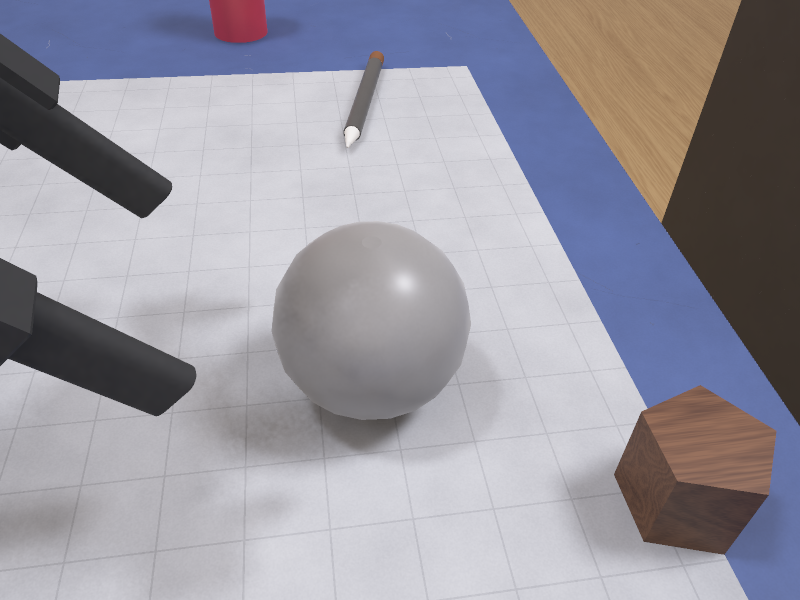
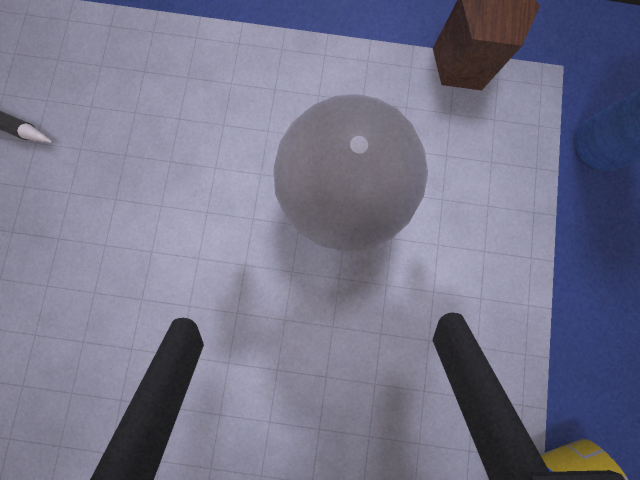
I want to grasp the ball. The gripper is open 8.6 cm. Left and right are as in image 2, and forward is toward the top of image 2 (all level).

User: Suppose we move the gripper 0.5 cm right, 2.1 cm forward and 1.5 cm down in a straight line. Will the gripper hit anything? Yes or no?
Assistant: No
